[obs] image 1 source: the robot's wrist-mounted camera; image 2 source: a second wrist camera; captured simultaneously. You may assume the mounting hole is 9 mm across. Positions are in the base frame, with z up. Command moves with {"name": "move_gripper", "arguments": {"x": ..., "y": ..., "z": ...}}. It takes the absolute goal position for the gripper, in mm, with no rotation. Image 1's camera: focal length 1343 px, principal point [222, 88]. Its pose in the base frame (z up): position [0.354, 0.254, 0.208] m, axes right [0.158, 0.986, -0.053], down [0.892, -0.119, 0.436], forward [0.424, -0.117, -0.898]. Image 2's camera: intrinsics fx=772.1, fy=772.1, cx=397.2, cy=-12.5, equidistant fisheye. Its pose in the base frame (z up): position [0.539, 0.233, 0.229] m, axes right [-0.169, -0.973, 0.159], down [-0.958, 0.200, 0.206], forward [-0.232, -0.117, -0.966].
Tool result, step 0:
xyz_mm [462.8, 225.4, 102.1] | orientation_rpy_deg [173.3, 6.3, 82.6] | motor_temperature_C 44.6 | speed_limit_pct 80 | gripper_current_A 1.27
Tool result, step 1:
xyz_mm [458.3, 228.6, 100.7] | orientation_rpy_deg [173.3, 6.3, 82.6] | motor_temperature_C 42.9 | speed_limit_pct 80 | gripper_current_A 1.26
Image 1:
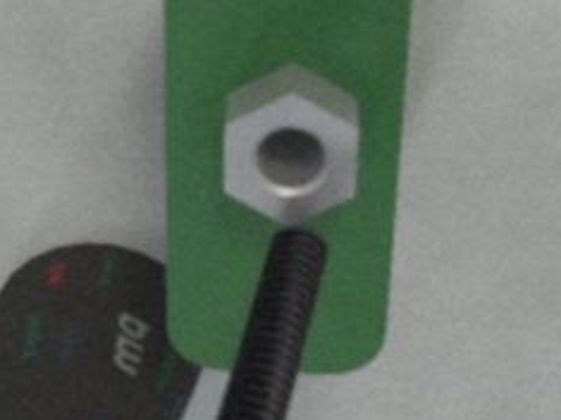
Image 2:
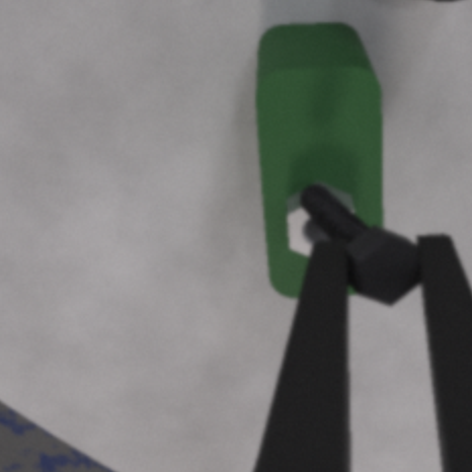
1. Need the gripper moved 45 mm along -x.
{"name": "move_gripper", "arguments": {"x": 413.3, "y": 228.6, "z": 100.7}}

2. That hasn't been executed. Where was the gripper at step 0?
[462.8, 225.4, 102.1]
